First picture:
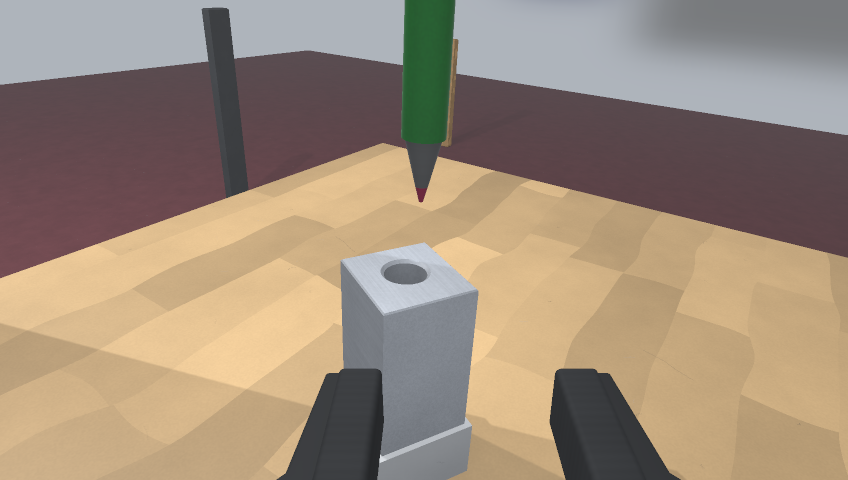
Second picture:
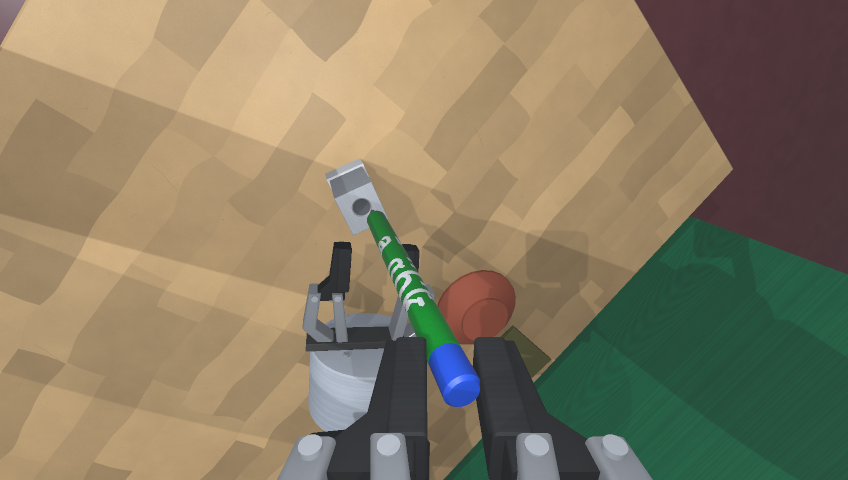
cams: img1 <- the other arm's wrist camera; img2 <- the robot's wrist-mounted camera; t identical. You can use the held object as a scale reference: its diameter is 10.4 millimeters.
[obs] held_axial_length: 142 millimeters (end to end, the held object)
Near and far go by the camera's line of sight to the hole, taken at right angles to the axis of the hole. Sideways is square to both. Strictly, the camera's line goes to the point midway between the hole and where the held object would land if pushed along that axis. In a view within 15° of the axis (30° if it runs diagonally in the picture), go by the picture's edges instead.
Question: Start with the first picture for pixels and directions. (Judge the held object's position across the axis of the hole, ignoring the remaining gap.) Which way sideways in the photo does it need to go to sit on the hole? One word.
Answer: left

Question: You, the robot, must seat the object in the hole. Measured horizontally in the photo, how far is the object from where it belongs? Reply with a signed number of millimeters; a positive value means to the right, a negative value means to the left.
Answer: +3.0 mm

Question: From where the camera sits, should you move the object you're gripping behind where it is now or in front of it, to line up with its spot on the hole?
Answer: In front
